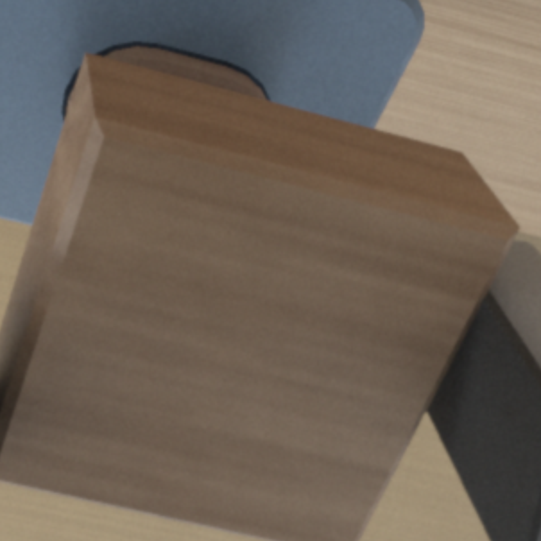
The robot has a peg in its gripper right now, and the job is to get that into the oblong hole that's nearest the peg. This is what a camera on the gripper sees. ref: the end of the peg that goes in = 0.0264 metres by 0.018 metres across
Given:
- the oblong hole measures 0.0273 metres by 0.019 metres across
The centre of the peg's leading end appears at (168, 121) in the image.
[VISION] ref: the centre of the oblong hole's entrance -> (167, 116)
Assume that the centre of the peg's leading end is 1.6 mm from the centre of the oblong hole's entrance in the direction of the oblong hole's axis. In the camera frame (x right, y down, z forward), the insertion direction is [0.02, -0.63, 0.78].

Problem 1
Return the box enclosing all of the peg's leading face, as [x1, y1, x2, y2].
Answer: [76, 54, 260, 184]
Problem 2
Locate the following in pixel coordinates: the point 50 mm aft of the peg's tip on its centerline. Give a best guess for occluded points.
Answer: (224, 321)
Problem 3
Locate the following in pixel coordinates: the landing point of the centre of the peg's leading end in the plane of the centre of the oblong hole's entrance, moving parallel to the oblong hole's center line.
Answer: (167, 114)
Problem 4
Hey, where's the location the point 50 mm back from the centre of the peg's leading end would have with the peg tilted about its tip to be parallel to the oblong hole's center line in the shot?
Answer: (203, 396)
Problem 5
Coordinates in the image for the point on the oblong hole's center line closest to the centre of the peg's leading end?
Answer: (168, 122)
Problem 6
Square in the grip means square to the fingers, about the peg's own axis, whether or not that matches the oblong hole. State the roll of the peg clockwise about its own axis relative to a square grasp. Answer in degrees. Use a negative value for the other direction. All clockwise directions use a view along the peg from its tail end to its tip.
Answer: 15
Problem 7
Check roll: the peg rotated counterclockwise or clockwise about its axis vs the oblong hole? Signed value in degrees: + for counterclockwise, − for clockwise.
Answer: 0
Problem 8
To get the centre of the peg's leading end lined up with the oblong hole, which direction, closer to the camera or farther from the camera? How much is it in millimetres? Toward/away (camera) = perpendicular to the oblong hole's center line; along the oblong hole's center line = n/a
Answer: farther, 0.2 mm
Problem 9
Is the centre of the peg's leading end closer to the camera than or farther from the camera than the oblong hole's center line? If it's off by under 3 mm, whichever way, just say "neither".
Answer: neither
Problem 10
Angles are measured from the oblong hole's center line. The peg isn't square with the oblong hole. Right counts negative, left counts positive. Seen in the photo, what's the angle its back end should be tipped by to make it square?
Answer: 3°
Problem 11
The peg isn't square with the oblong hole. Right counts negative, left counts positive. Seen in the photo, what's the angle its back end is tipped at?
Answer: -3°
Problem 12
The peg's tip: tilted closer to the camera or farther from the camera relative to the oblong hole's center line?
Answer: farther
